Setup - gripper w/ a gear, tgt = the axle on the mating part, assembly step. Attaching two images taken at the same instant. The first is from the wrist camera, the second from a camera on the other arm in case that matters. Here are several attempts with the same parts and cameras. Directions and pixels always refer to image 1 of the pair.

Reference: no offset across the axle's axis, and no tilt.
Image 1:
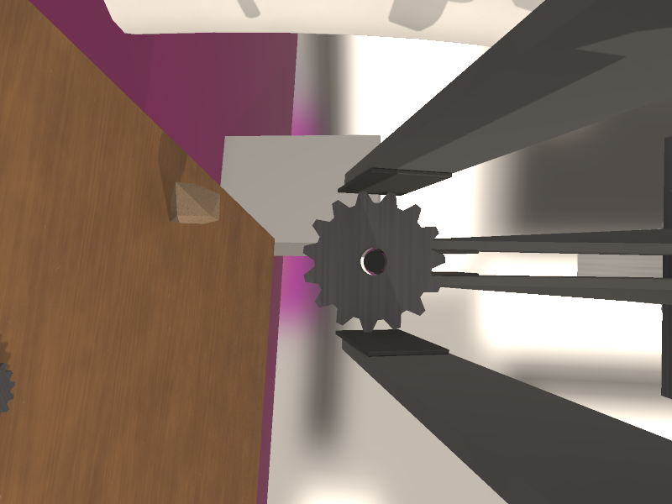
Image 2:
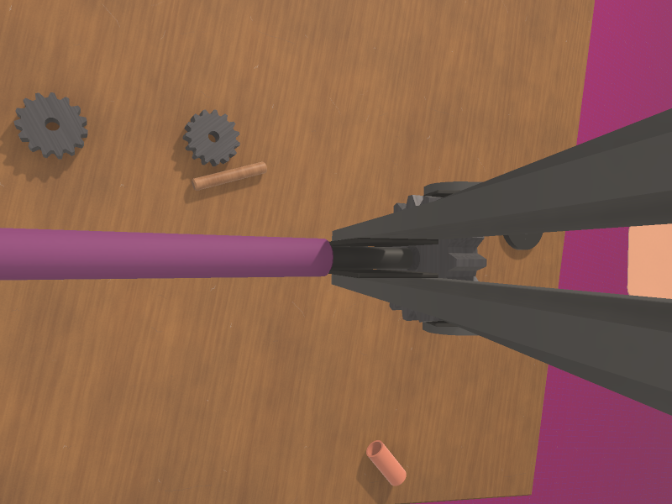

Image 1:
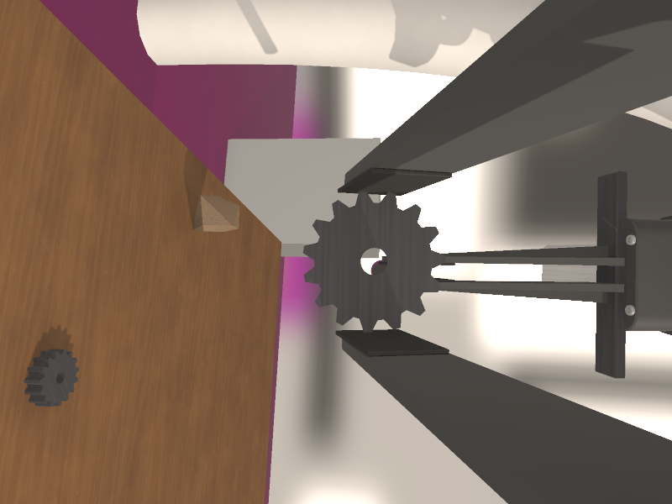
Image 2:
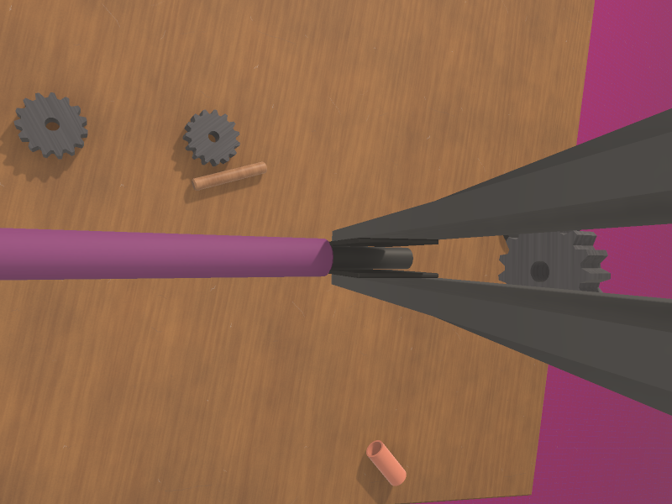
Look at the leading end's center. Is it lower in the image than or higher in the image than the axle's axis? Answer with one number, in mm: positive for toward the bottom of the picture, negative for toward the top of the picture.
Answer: -4.4
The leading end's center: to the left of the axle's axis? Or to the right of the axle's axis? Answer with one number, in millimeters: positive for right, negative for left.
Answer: 0.3
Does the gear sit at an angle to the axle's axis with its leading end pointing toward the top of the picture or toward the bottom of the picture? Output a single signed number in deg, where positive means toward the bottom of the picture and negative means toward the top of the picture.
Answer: 0.0
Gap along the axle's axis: 62.0 mm

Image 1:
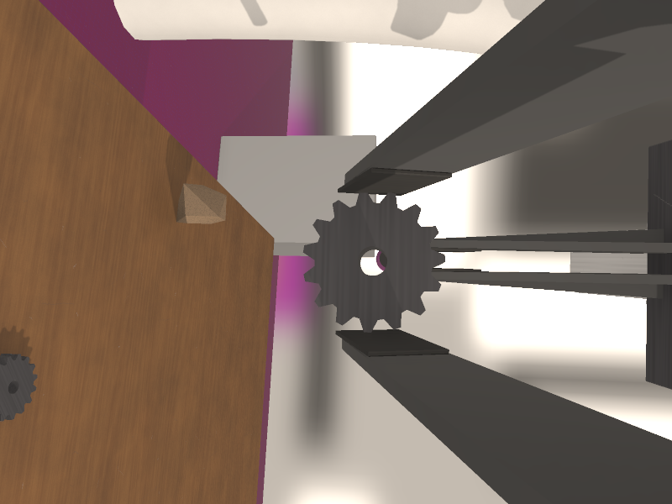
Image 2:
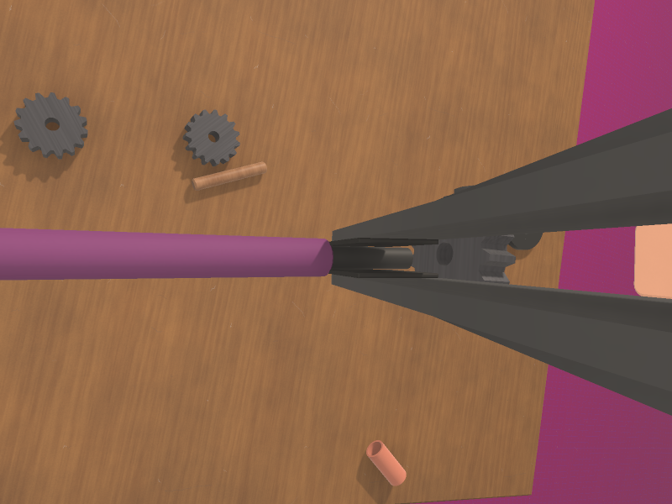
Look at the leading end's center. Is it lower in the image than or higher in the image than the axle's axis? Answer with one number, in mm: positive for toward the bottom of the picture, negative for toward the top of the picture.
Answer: 1.6
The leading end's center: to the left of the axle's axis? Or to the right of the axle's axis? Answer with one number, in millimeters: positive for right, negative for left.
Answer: -4.5
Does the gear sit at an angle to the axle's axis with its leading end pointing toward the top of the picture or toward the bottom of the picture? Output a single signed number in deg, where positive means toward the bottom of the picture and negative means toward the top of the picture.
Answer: 3.6
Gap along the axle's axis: 19.5 mm

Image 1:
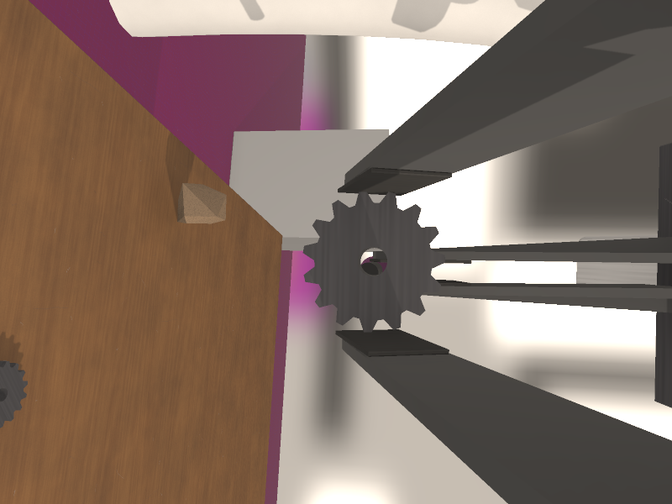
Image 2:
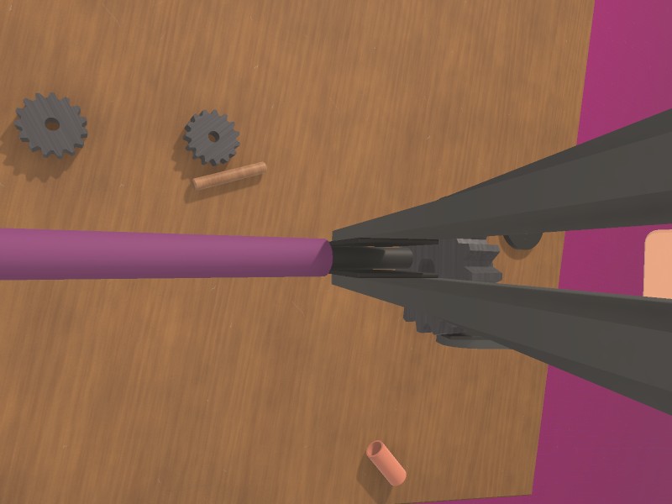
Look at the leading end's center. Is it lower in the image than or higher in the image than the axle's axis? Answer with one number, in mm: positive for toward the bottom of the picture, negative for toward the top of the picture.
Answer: -3.7
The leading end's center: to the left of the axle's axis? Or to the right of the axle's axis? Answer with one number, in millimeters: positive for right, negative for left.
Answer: 2.4
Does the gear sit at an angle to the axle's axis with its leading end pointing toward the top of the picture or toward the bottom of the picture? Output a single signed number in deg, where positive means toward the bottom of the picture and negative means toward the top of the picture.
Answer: 0.7
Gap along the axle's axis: 6.0 mm
